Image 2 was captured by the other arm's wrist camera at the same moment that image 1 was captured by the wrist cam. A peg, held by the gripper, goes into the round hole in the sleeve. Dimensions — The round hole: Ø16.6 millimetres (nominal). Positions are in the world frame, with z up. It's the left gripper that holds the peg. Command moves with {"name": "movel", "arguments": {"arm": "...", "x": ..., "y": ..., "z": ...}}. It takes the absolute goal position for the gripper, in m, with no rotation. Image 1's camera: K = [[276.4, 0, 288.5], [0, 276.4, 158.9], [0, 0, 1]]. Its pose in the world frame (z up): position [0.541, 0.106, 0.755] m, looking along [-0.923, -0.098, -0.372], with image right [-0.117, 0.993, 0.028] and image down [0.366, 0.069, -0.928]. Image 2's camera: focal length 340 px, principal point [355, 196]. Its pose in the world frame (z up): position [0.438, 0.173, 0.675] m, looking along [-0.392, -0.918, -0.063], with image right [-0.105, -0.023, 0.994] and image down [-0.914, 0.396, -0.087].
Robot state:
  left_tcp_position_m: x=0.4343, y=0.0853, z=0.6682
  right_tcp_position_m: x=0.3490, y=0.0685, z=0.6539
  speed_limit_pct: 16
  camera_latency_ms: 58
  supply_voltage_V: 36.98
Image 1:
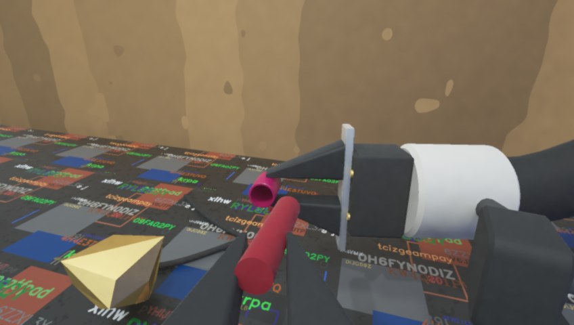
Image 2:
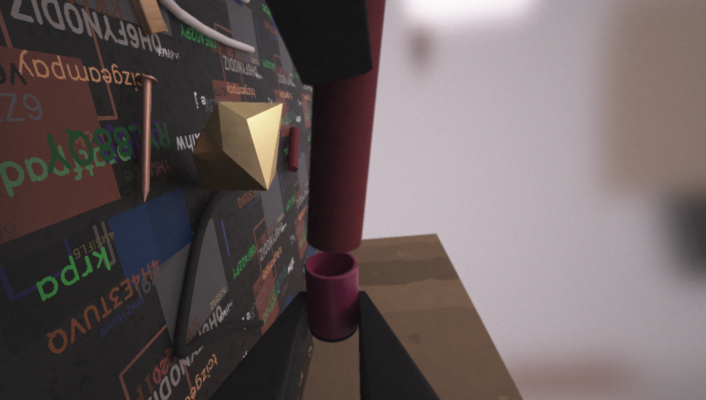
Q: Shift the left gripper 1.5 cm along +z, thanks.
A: {"name": "movel", "arguments": {"arm": "left", "x": 0.4343, "y": 0.0853, "z": 0.6832}}
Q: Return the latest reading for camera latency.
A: 58 ms
